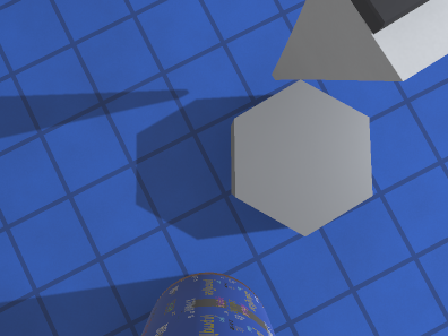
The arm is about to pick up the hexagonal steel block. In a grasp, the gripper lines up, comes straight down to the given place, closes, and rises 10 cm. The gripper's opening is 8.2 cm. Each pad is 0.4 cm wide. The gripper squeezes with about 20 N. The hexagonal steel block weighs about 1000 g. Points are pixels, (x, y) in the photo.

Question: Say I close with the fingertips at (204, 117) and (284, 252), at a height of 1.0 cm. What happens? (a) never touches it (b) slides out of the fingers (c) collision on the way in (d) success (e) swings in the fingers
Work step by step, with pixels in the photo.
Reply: Way in: clear.
The fingers overlap it by 2.7 cm from their tips.
They meet a corner or a slope.
That's too steep for friction to hold.
Answer: b
